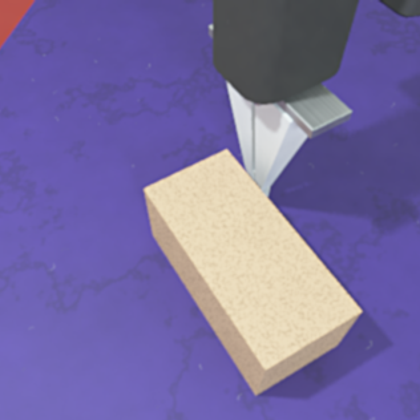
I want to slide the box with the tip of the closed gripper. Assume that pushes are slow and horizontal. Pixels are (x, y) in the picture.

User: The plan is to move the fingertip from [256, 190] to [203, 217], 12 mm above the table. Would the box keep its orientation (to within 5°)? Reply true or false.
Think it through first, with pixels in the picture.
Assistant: In the picture, it goes mostly left.
The center of mass is at [240, 267]. Projected to the push's height, it's at [239, 277].
The push's line passes above the center of mass.
Pushing left, above the center of mass, turns it counterclockwise.
Answer: false
